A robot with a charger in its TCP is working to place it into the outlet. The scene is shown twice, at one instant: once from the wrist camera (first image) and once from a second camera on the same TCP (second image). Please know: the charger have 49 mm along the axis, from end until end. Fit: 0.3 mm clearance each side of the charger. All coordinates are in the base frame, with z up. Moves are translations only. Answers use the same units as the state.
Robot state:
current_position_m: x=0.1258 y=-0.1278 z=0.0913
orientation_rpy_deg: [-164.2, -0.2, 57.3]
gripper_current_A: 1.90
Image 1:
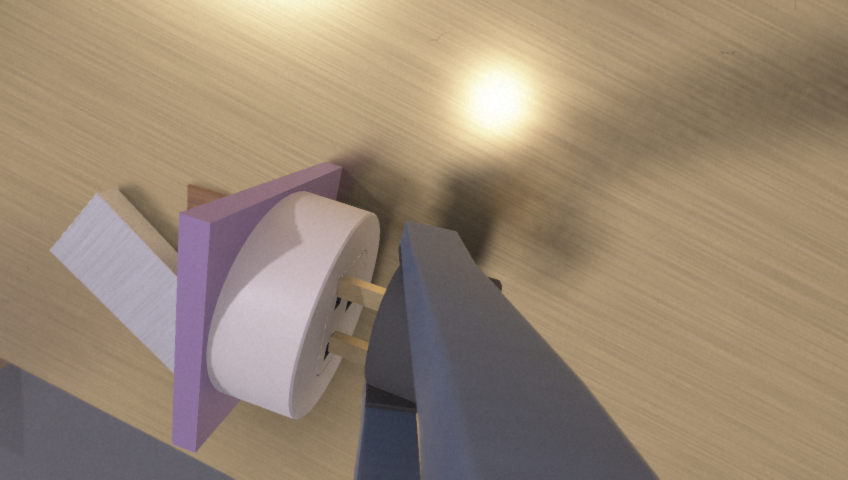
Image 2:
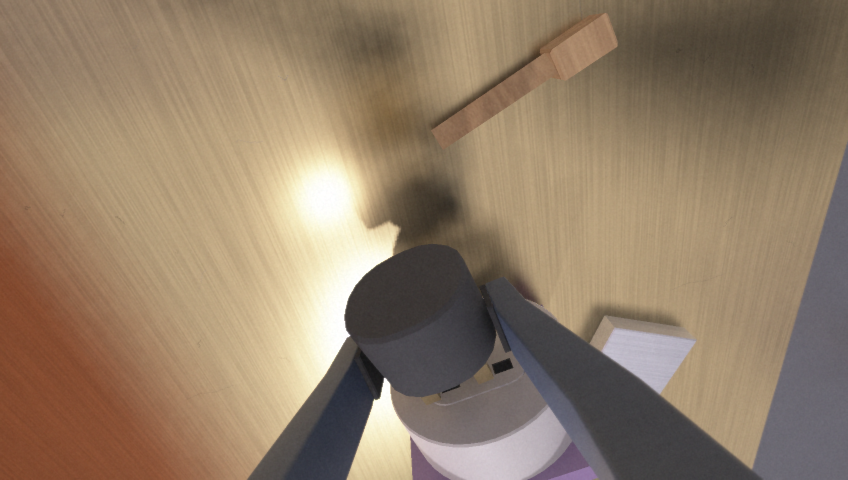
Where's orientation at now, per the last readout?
[-164.2, -0.2, 57.3]
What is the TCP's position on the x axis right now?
0.1258 m
